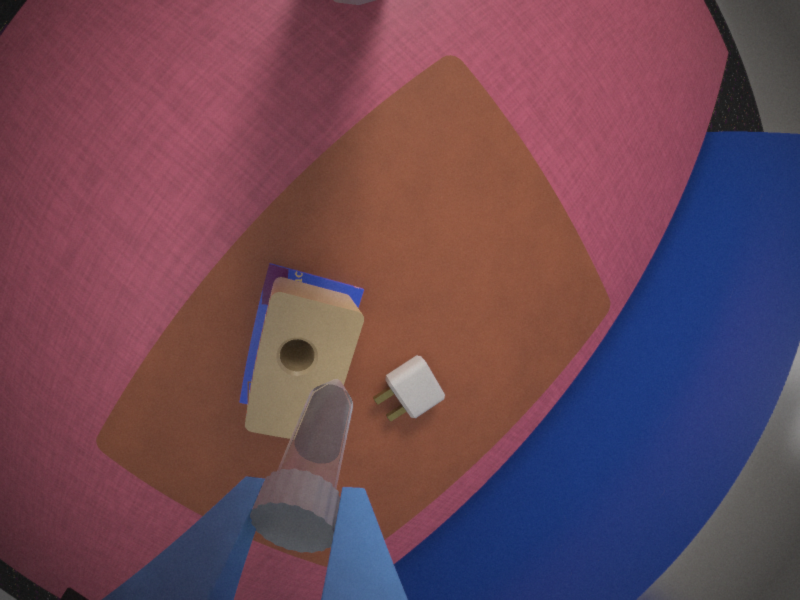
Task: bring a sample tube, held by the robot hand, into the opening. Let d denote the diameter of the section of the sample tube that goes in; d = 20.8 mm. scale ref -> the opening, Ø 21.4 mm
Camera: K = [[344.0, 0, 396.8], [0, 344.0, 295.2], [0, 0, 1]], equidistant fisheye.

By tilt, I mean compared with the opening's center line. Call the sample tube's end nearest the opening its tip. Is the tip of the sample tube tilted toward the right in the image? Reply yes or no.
yes
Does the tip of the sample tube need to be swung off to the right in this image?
No.
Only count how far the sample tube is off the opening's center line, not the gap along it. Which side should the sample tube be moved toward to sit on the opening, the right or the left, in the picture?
left
